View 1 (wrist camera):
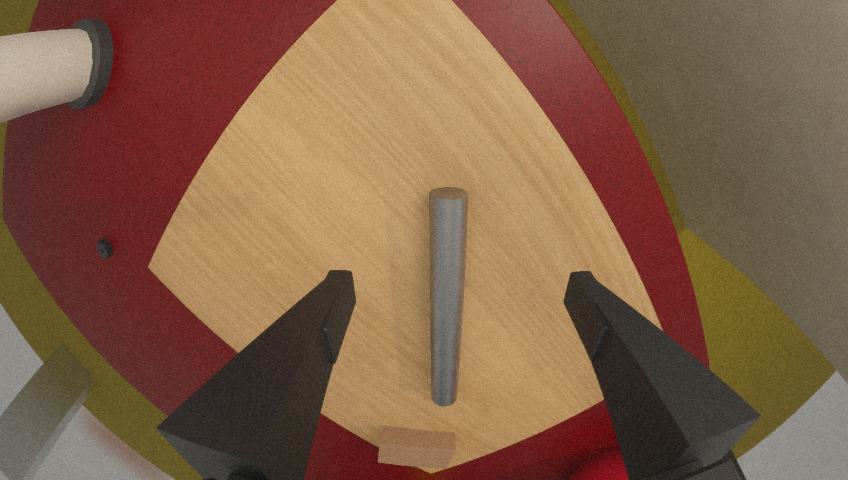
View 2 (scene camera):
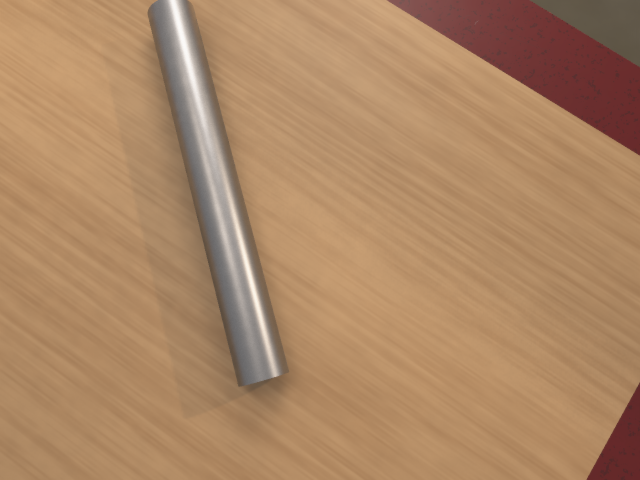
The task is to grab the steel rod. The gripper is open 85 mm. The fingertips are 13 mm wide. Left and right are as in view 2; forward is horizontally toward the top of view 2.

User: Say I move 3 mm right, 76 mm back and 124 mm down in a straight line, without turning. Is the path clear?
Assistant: No.
